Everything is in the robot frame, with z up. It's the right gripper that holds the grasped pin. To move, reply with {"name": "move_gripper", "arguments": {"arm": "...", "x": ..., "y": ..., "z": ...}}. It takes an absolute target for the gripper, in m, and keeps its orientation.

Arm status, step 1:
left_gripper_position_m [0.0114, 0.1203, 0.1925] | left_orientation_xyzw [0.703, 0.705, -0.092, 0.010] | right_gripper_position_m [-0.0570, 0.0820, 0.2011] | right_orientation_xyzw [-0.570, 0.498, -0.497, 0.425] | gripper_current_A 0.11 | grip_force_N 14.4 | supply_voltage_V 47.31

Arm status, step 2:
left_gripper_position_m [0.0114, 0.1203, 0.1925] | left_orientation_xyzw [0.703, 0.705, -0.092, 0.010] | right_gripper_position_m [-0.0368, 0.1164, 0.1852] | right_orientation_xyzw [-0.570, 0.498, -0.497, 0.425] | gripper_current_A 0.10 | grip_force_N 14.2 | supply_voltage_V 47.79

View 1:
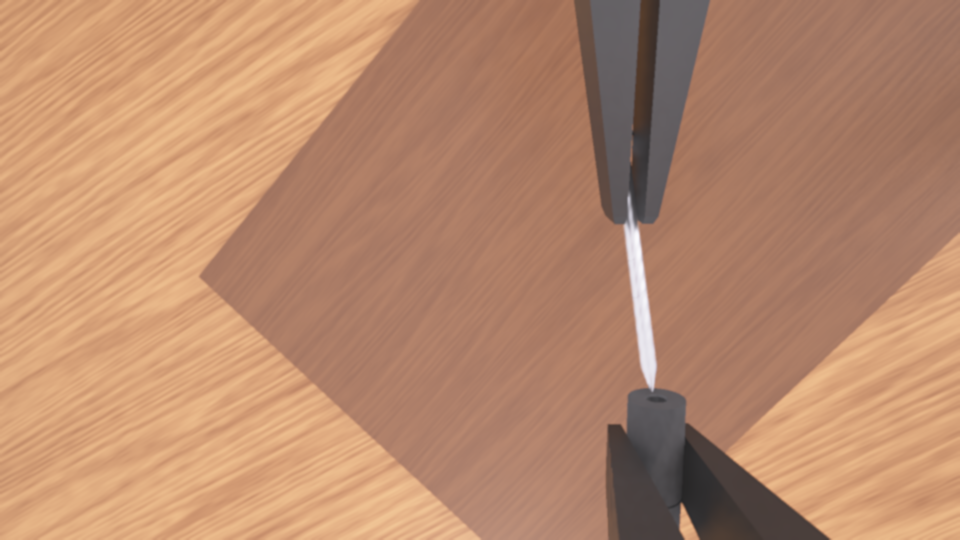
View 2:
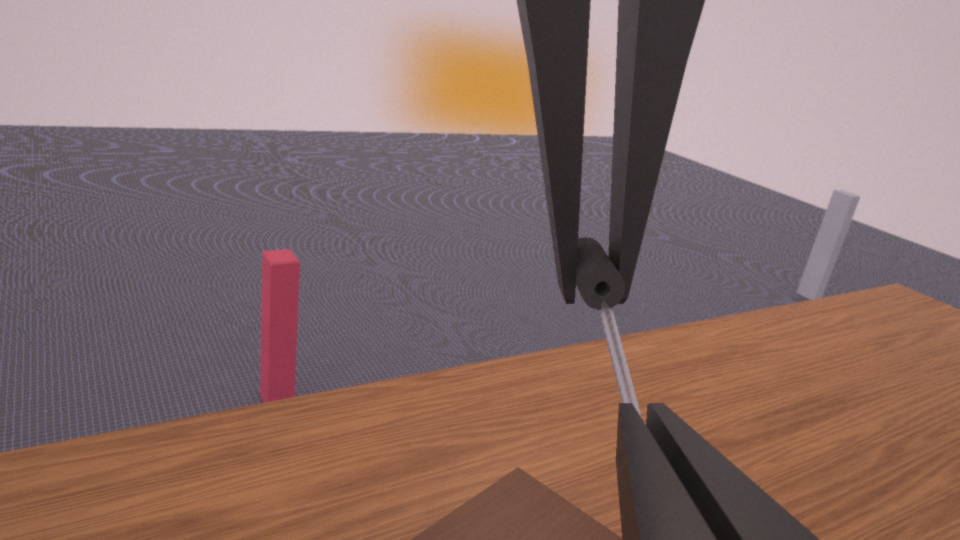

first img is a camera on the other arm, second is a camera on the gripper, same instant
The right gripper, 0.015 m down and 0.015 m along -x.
{"name": "move_gripper", "arguments": {"arm": "right", "x": -0.0518, "y": 0.1164, "z": 0.1702}}
